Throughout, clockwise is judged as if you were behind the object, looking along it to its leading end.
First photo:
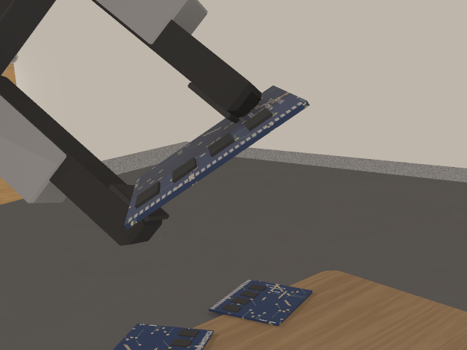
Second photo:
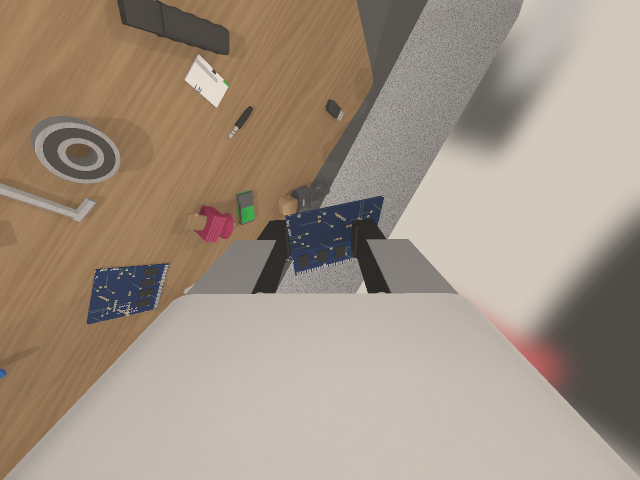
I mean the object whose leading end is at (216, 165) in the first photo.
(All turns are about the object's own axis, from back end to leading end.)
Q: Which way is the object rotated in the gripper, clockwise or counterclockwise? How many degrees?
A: 17° counterclockwise
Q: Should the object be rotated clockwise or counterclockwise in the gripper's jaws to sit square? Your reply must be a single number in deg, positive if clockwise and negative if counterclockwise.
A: 17
